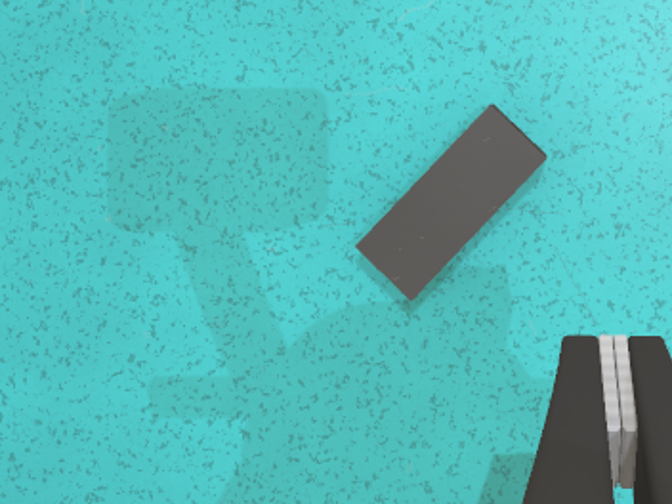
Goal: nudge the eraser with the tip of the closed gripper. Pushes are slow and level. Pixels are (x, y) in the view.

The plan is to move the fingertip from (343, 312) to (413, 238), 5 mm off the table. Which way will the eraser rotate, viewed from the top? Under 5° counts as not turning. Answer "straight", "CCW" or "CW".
straight
